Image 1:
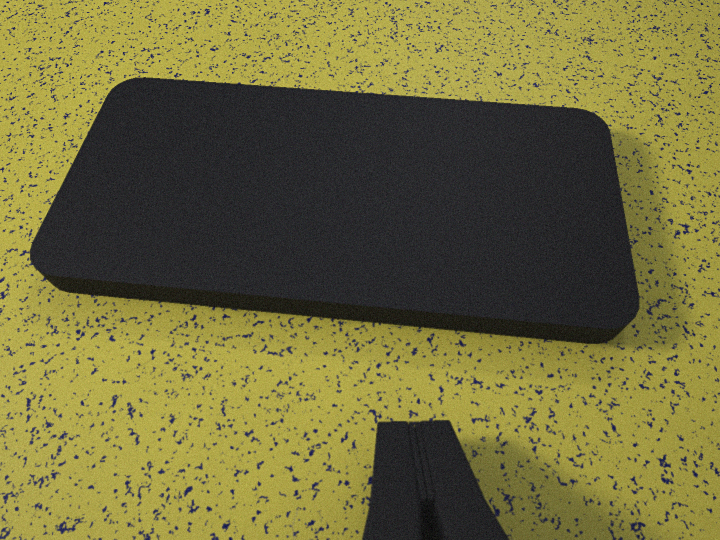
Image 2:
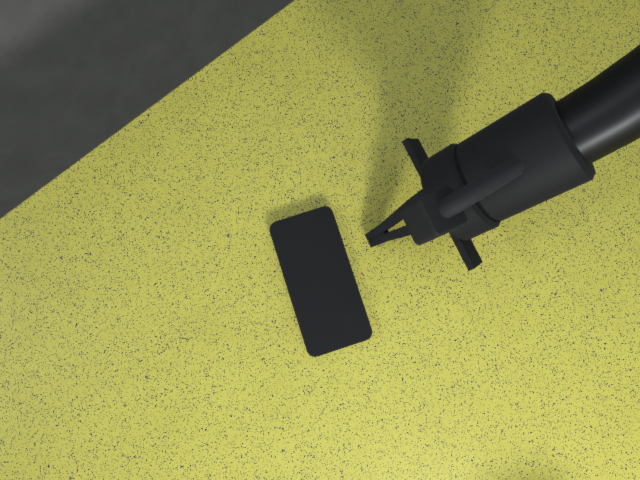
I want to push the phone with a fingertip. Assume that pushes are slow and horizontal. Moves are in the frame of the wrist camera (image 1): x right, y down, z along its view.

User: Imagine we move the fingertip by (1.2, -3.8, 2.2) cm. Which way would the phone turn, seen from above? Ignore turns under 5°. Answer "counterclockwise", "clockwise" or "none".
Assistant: counterclockwise

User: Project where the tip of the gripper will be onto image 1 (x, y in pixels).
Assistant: (455, 251)

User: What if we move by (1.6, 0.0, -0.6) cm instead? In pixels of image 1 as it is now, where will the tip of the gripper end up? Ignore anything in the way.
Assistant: (502, 453)

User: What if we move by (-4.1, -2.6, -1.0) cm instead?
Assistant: (181, 313)
